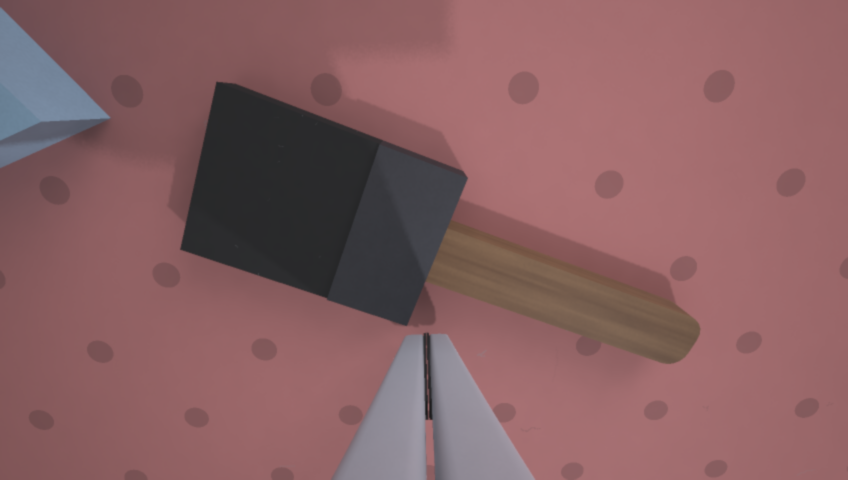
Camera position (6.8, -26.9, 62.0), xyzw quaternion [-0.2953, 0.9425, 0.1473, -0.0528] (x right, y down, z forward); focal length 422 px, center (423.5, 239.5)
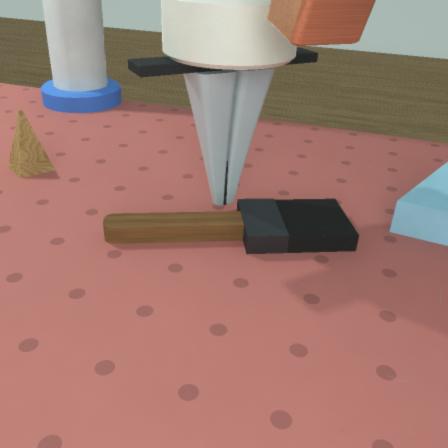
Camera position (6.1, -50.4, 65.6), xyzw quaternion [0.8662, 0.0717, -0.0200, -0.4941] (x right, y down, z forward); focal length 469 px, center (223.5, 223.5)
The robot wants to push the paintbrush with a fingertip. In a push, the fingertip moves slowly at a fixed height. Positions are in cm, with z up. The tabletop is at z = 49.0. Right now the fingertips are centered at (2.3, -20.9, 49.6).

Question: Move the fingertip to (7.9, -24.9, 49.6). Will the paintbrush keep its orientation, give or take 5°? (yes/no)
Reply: no

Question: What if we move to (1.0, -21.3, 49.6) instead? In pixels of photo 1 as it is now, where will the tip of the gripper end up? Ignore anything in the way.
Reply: (466, 349)
